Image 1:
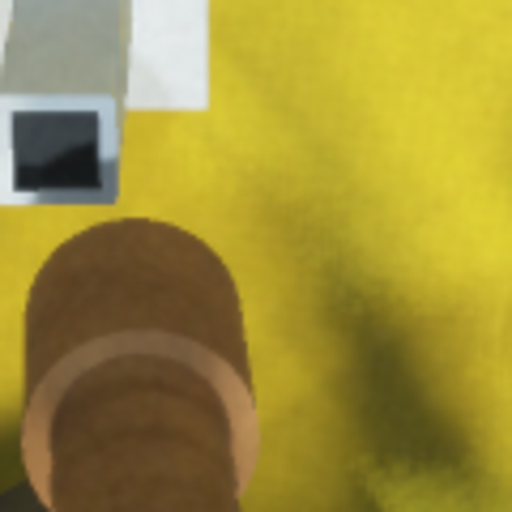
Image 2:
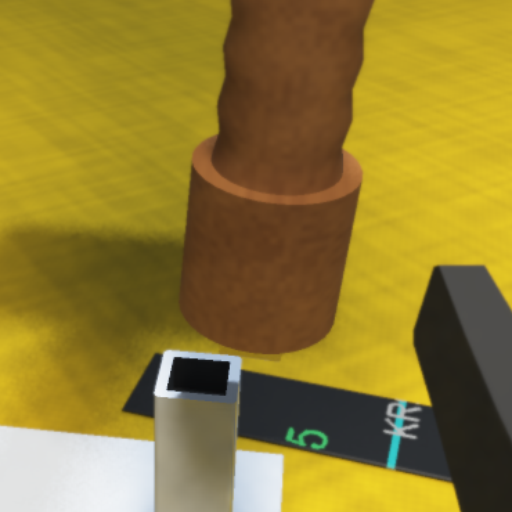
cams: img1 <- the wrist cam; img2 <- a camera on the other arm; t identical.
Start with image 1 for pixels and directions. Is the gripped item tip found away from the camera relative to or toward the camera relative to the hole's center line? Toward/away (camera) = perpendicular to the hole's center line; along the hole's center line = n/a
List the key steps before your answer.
Image 1: tip at (131, 291), hole at (55, 151)
Image 2: tip at (251, 341), hole at (198, 375)
Let g be the gap along the axis, d the offset away from image 1's camera, and s the offset to the right in image 1
s ≈ 7.8 mm
In image 1 it looks 11.1 mm out along the axis: 0.44 g + 0.9 d - 0.04 s = 11.1
In image 2 it looks 4.4 mm out along the axis: 0.81 g - 0.58 d - 0.12 s = 4.4
Solving: g = 11.6 mm, d = 7.0 mm
Final answer: Away
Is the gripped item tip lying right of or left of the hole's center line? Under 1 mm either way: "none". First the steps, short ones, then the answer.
Tip at (131, 291), hole at (55, 151)
Gap along the axis ≈ 11.6 mm
Pushed straight in, it lands at (135, 229)
Its miss has a component of 87.1 px right
Scale that way ≈ 11.12 px/mm
Offset = 87.1 / 11.12 = 7.8 mm
Final answer: Right
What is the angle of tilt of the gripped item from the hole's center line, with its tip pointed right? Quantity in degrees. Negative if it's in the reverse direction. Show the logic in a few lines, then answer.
Tip at (131, 291)
30 mm back along its center line: (143, 488)
If it were straight, that would be at (117, 487)
The difference has a component of 26.2 px right
At about 13.31 px/mm, that's 26.2 / 13.31 = 2.0 mm
Its tail end leans asin(2.0 / 30) = 4° that way, so its tip points left
Final answer: -4
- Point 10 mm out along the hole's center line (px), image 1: (48, 202)
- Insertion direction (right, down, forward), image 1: [0.06, -0.42, 0.91]
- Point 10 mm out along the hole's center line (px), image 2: (200, 313)
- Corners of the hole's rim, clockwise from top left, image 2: (173, 356), (230, 361), (225, 396), (166, 390)
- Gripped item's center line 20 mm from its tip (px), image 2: (272, 193)
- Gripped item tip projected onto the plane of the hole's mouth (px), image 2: (246, 416)
